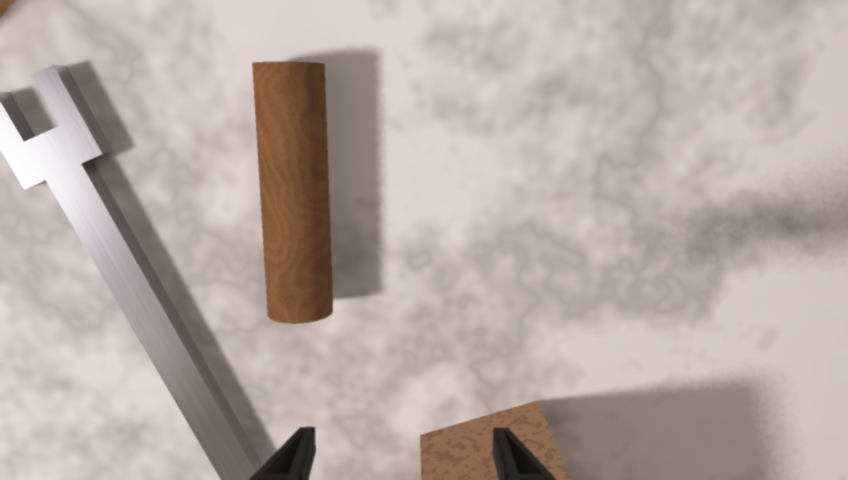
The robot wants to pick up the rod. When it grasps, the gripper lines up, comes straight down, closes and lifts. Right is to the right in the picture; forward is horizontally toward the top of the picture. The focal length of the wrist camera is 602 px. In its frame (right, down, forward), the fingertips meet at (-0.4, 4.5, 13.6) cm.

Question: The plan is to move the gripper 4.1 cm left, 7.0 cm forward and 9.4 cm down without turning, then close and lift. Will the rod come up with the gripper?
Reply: Yes
